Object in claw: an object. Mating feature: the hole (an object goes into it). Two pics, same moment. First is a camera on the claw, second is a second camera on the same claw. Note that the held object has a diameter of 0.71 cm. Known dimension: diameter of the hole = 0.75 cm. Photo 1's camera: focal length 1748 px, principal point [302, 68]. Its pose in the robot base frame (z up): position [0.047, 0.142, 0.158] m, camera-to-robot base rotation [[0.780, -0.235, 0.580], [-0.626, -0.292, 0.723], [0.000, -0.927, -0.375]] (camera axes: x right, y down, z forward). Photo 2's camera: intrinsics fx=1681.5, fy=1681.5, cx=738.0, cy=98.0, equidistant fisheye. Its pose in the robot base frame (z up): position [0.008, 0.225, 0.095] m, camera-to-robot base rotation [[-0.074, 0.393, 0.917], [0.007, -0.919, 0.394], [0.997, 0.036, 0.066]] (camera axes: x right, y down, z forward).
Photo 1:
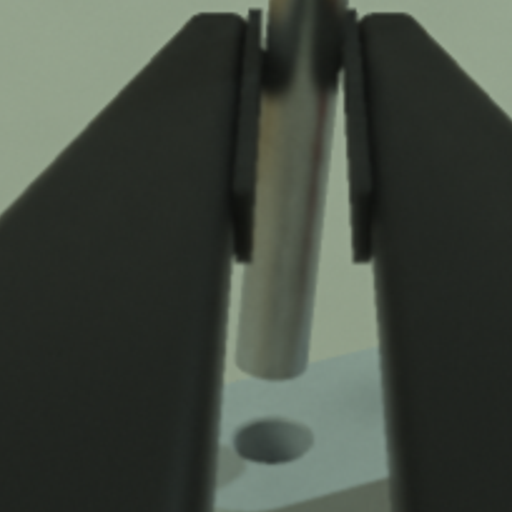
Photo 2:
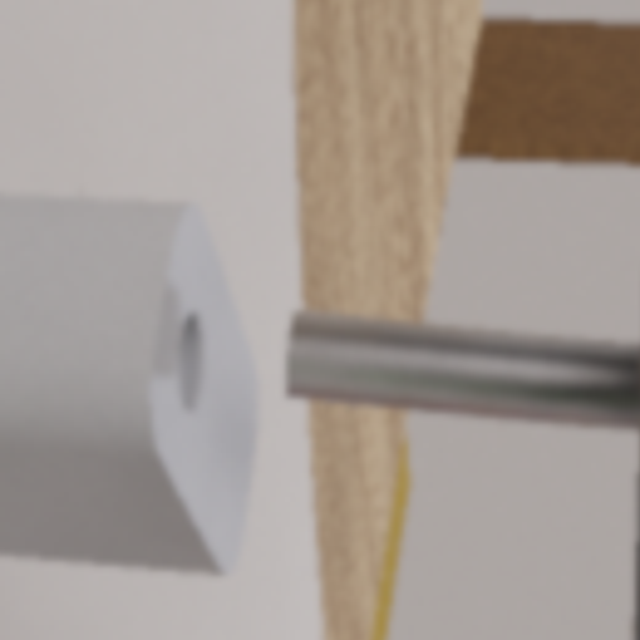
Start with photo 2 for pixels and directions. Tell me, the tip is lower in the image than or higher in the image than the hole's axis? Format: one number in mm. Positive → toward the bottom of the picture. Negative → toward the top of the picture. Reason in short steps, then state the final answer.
Tip at [291, 353], hole at [192, 361]
Gap along the axis ≈ 7.7 mm
Pushed straight in, it lands at [196, 348]
Its miss has a component of 13.7 px toward the top of the picture
Scale that way ≈ 12.67 px/mm
Offset = 13.7 / 12.67 = 1.1 mm
So: -1.1
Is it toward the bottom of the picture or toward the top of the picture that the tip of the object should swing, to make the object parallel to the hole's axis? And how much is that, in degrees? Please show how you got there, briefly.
Tip at [291, 353]
20 mm back along its center line: [543, 379]
If it were straight, that would be at [544, 365]
The difference has a component of 13.9 px toward the bottom of the picture
At about 12.73 px/mm, that's 13.9 / 12.73 = 1.1 mm
Its back end leans asin(1.1 / 20) = 3° that way, so its tip points toward the top of the picture
So: 3° down
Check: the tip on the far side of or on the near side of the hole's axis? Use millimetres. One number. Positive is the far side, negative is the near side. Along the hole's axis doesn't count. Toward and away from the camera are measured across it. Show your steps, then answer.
Photo 2: tip at [291, 353], hole at [192, 361]
Photo 1: tip at [271, 361], hole at [272, 439]
Let g be the gap along the axis, d the offset away from photo 2's camera, and s the offset downward in photo 2
s ≈ -1.1 mm
In photo 2 it looks 7.8 mm out along the axis: 0.97 g + 0.25 d = 7.8
In photo 1 it looks 0.0 mm across the axis (right is positive): 0.63 d + 0.78 s = 0.0
Solving: g = 7.7 mm, d = 1.4 mm
So: 1.4
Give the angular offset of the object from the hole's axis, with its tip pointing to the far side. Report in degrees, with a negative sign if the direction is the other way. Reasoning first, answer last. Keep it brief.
If it were straight, the object would be seen about 79° from end-on
It's seen about 84° from end-on
Its back end leans 84 - 79 = 5° to the far side, so its tip points to the near side
So: -5
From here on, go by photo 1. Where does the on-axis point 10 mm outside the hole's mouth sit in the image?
[271, 350]
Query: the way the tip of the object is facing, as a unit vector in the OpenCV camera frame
[-0.10, 0.94, 0.34]
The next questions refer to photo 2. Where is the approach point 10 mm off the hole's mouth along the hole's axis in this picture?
[315, 368]
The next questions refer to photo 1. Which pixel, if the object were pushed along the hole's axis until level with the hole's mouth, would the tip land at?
[271, 429]
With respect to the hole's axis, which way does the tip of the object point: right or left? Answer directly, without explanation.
left
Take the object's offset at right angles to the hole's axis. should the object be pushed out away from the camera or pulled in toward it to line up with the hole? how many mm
pulled in toward the camera, 1.7 mm
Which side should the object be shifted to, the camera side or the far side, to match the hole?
The camera side, 1.7 mm.
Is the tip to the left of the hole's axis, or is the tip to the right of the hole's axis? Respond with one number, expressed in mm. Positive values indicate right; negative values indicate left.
0.0
